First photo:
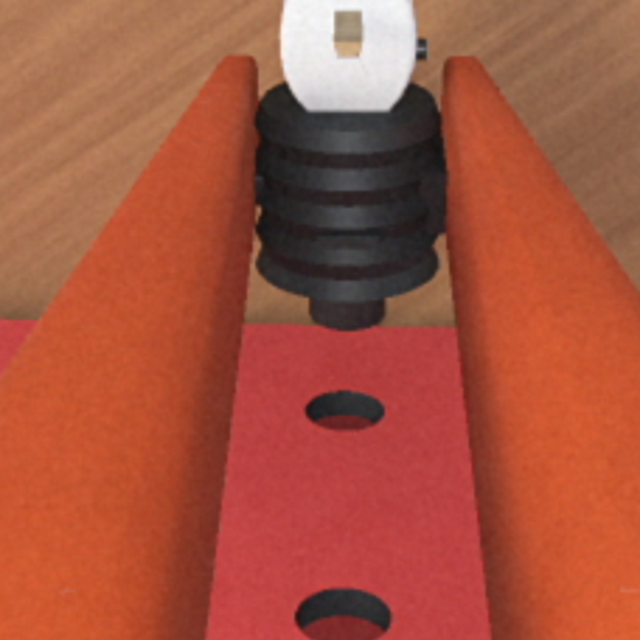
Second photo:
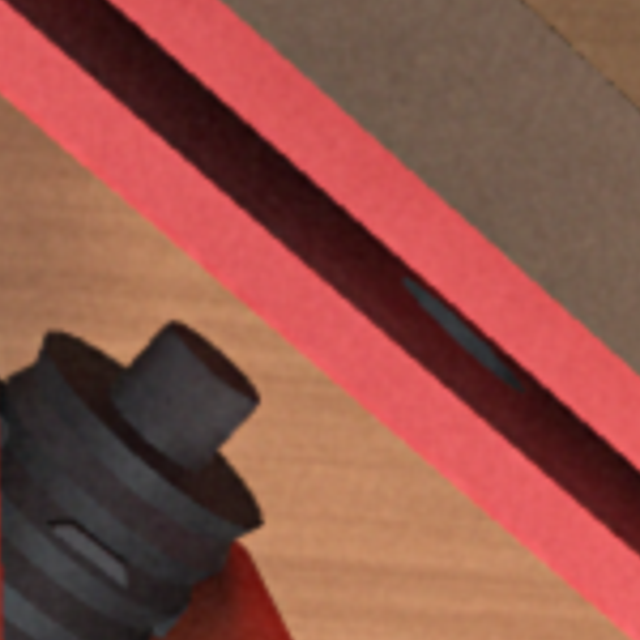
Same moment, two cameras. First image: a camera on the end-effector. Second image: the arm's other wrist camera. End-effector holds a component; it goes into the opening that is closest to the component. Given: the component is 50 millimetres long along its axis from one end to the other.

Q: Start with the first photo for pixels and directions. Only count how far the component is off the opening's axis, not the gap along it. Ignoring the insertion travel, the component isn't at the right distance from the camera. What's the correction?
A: Move it farther from the camera.
